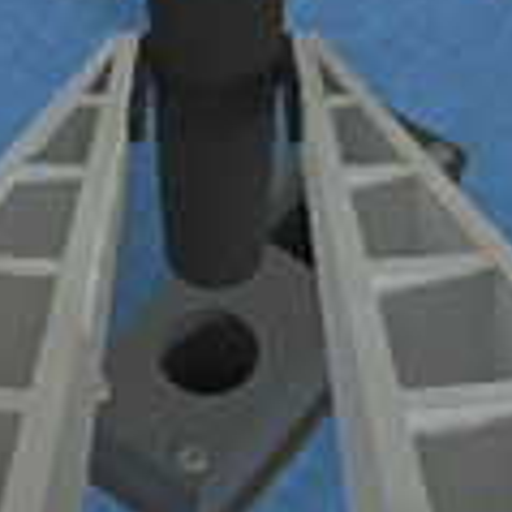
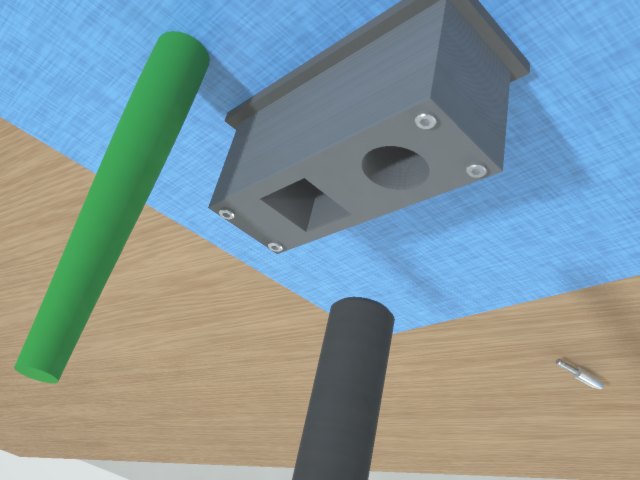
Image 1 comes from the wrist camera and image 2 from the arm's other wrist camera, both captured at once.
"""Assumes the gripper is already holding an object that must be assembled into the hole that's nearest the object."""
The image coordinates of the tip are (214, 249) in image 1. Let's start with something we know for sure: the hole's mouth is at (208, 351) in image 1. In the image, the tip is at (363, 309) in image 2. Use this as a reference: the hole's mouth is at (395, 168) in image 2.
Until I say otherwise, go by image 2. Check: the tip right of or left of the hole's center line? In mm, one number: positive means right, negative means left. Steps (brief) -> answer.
Tip at (363, 309), hole at (395, 168)
Gap along the axis ≈ 50.2 mm
Pushed straight in, it lands at (390, 169)
Its miss has a component of 4.5 px left
Scale that way ≈ 3.18 px/mm
Offset = 4.5 / 3.18 = 1.4 mm
Answer: -1.4
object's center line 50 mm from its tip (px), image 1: (215, 102)
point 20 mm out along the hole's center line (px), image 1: (207, 316)
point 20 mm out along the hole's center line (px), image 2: (385, 220)
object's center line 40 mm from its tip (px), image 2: (335, 454)
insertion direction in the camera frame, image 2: [0.21, -0.83, 0.52]
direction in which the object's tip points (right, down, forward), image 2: [0.21, -0.83, 0.52]
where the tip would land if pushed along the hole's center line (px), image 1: (214, 347)

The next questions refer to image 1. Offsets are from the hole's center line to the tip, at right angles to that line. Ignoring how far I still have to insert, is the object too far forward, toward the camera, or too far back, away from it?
It's too far back.

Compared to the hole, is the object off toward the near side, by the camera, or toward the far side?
Toward the far side, 0.9 mm.
